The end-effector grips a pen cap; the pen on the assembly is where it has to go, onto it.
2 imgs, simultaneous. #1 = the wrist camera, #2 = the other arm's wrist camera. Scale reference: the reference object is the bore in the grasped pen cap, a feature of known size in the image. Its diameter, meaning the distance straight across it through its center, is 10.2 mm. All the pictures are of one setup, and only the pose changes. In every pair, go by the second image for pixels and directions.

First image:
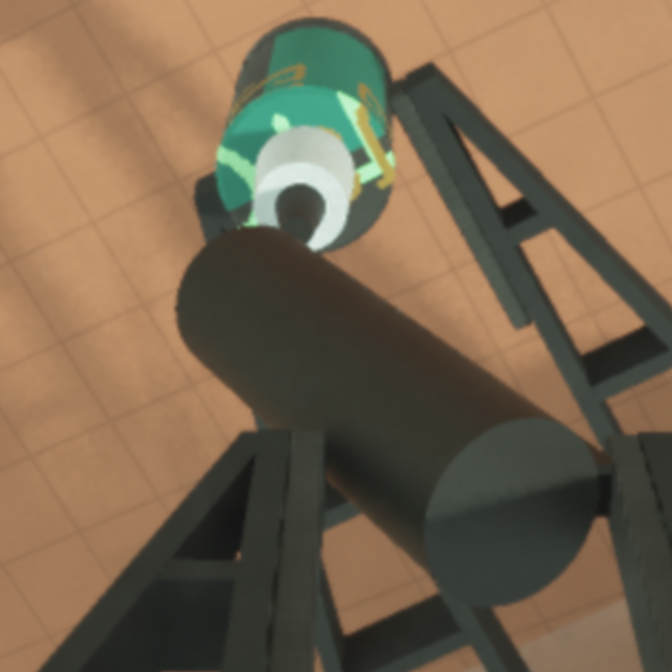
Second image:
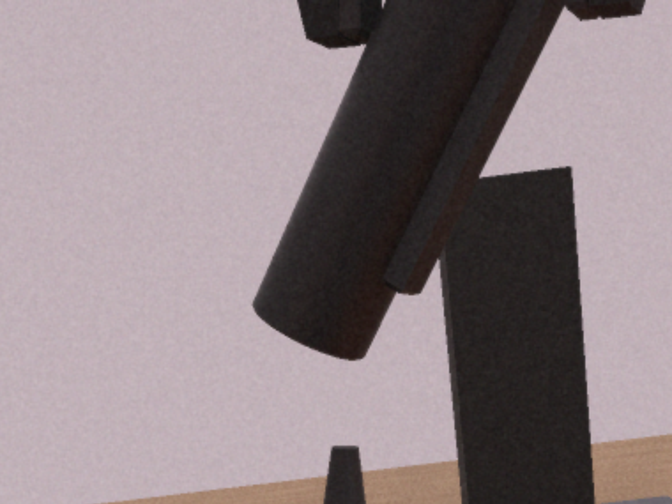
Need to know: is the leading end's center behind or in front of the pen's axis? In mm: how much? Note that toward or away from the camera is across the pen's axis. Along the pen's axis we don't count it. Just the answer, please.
0.2 mm behind

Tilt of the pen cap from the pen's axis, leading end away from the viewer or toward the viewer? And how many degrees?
12.5 deg away

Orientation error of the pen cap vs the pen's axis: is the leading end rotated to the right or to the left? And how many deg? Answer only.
24.6 deg left

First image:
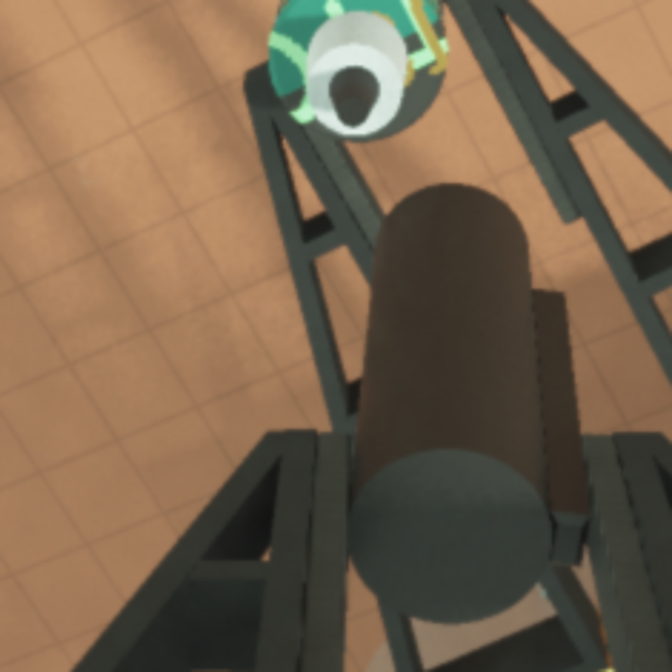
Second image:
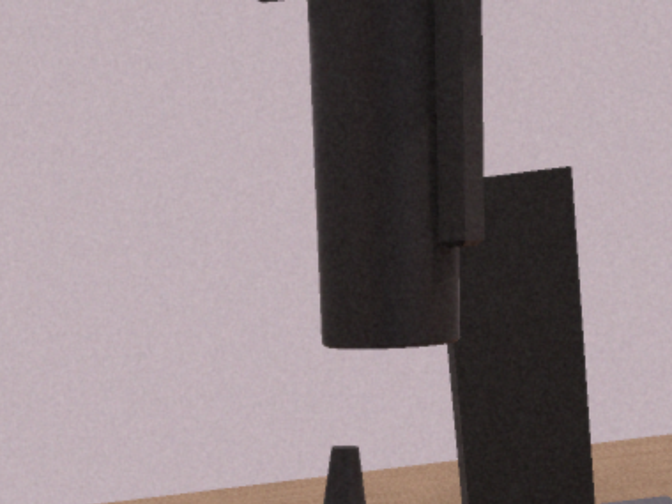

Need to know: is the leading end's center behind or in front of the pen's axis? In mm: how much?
11.2 mm in front

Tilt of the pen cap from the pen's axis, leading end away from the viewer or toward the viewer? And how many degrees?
2.5 deg away

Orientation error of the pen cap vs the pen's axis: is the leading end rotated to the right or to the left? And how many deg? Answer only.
2.7 deg right

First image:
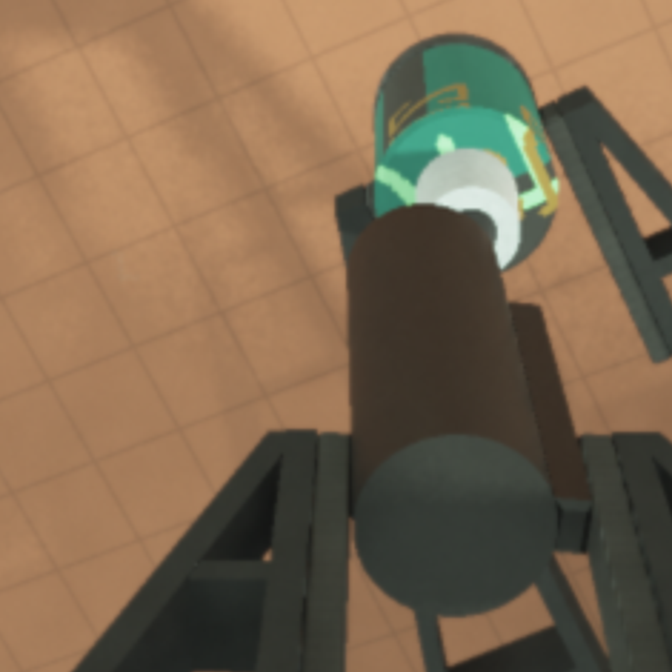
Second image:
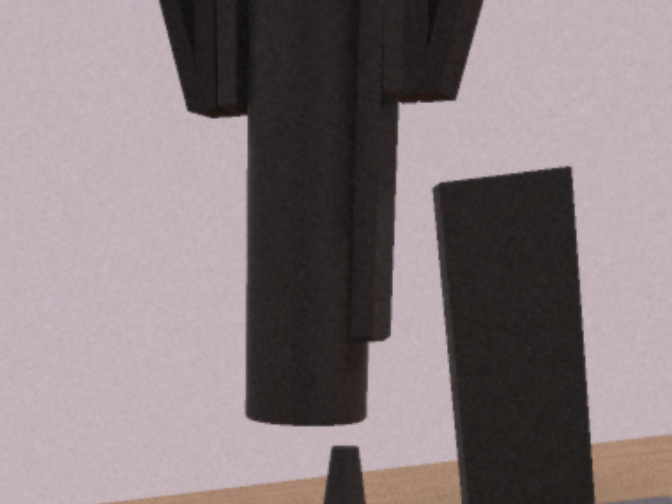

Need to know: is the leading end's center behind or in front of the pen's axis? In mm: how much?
1.6 mm behind

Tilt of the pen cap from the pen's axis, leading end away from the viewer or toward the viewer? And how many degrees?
1.9 deg away

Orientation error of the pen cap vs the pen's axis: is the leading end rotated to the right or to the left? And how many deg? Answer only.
0.9 deg left
